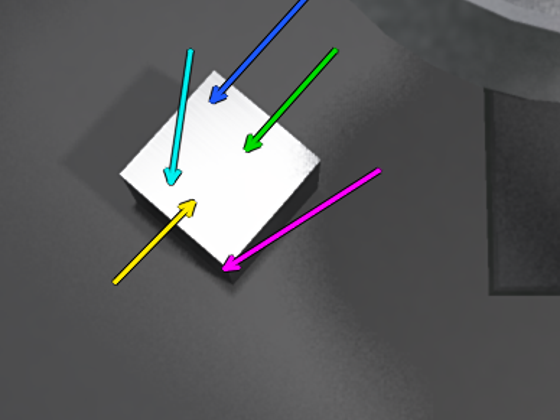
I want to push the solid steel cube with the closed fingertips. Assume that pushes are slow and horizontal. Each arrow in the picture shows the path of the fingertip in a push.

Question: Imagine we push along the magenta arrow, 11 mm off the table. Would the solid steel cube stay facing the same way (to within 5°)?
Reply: No
